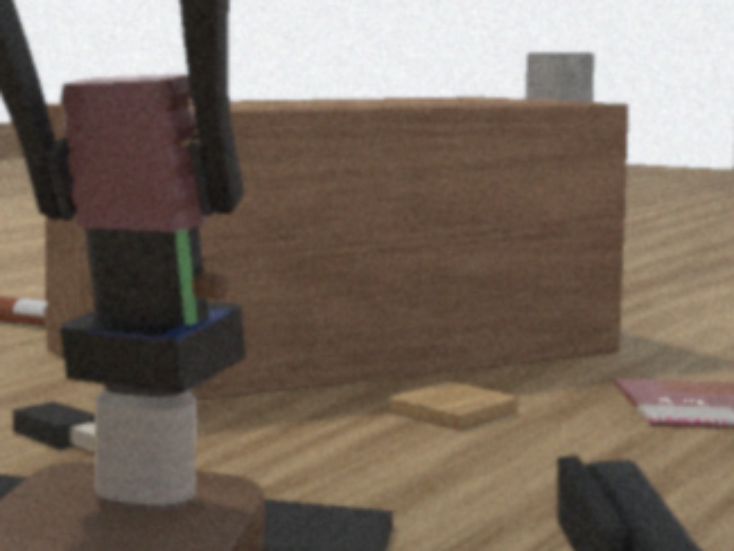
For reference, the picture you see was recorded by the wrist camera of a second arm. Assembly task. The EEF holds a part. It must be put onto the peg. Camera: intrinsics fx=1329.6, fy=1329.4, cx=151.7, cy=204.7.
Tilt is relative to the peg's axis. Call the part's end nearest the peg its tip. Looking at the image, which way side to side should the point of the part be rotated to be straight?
Left

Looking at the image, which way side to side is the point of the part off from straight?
Right

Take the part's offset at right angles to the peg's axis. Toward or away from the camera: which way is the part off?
Away from the camera

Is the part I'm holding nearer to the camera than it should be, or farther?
It's farther than it should be.

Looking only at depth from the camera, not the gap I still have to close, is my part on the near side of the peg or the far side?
It's on the far side.

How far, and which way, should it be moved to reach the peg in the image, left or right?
2.2 mm left

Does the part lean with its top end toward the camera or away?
toward

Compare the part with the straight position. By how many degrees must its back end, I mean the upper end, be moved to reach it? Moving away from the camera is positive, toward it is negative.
+4°

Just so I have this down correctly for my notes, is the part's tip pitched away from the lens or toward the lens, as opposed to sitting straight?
Away
